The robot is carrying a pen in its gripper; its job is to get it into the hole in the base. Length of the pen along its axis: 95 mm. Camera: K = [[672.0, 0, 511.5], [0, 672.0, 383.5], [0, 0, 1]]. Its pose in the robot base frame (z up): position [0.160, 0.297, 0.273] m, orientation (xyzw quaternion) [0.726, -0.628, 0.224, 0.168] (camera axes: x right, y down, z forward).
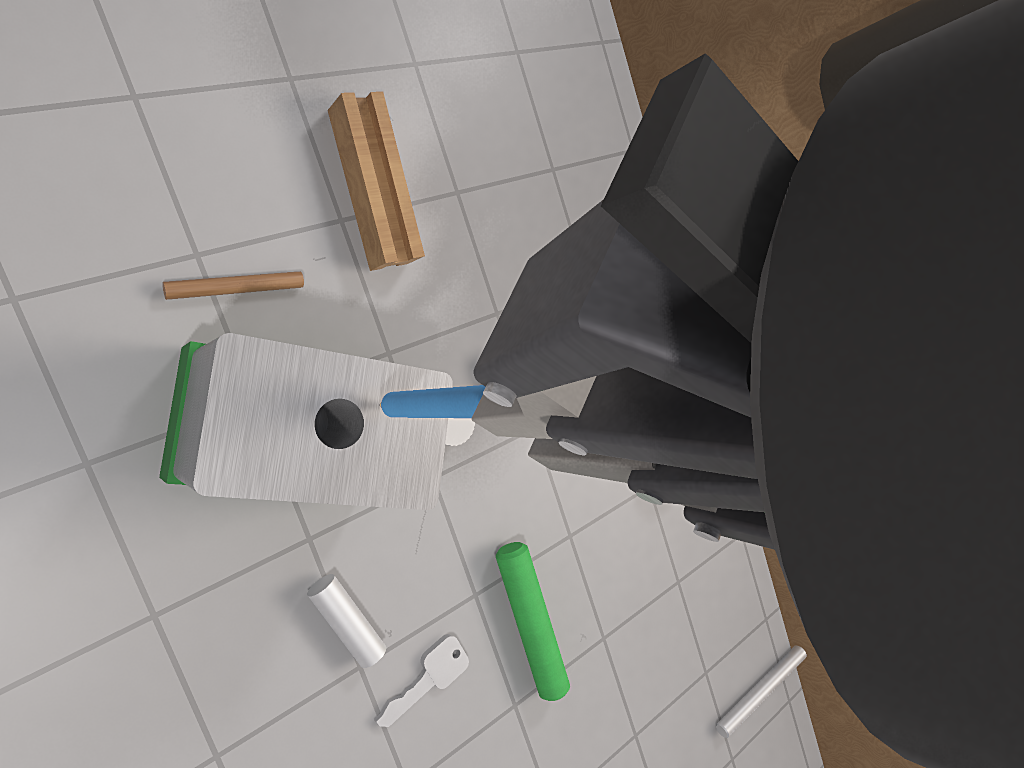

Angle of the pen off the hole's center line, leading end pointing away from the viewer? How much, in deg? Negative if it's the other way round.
0

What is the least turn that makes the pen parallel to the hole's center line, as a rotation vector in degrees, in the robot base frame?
[0, 0, 0]

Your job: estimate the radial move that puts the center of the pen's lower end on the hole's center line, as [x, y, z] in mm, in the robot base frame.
[-7.4, 11.9, 0.0]

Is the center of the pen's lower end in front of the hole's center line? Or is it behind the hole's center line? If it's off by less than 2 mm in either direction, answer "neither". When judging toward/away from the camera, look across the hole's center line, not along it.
Behind

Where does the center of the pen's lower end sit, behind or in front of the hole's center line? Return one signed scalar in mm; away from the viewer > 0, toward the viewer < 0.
13

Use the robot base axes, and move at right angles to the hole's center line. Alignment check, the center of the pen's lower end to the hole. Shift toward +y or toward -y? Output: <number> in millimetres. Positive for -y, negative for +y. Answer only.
-12

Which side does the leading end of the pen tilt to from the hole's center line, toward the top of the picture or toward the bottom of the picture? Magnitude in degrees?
0°

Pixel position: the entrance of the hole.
(339, 423)

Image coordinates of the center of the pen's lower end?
(380, 405)

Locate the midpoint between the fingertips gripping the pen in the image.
(531, 406)

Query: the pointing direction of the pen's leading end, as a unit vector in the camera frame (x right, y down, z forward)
[-0.53, 0.04, 0.85]

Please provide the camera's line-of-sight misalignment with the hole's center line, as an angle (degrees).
18

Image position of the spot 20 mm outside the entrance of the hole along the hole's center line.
(363, 424)

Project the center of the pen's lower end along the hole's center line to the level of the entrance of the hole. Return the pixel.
(380, 405)

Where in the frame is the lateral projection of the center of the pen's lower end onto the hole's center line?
(339, 423)
